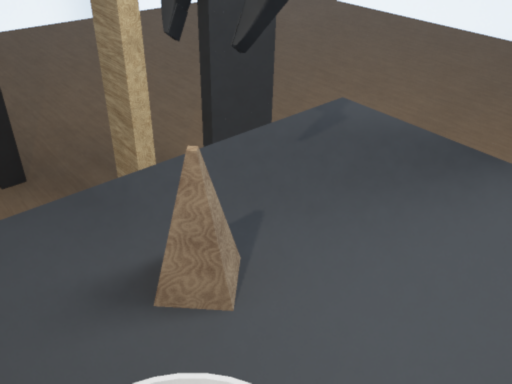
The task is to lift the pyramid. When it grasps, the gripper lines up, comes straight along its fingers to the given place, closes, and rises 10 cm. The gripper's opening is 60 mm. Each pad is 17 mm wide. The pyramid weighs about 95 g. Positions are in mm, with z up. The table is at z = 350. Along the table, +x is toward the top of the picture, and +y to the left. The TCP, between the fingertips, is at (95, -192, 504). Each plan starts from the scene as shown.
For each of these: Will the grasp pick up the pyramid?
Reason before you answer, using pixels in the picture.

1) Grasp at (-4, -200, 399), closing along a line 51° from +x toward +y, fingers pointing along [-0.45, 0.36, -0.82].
Open fingertips: (180, 204) and (237, 234)
Their height above the table: 49 mm
Way in: clear.
The fingers overlap it by 18 mm from their tips.
They meet a corner or a slope.
That's too steep for friction to hold.
Answer: No

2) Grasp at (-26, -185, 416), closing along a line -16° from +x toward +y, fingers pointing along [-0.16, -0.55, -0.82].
Open fingertips: (163, 243) and (198, 195)
Their height above the table: 66 mm
Way in: clear.
The fingers overlap it by 20 mm from their tips.
Width at the pads: 32 mm
Once gripped, the pads press on it about 20° from head-on.
Weight: about 95 g
Center of mass: (197, 247)
The pads can hold that.
Answer: Yes
